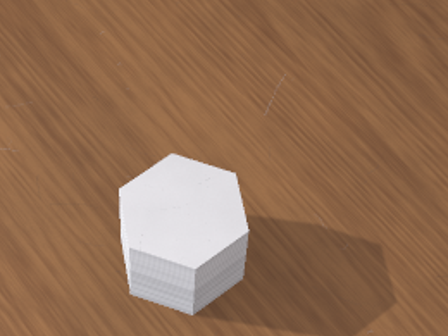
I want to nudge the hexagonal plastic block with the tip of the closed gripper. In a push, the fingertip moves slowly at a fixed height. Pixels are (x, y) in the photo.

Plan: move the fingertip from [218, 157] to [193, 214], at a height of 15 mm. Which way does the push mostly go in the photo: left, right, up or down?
down

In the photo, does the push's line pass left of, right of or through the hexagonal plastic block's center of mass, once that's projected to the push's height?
Through it

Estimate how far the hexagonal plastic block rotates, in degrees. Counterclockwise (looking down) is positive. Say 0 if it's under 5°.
0
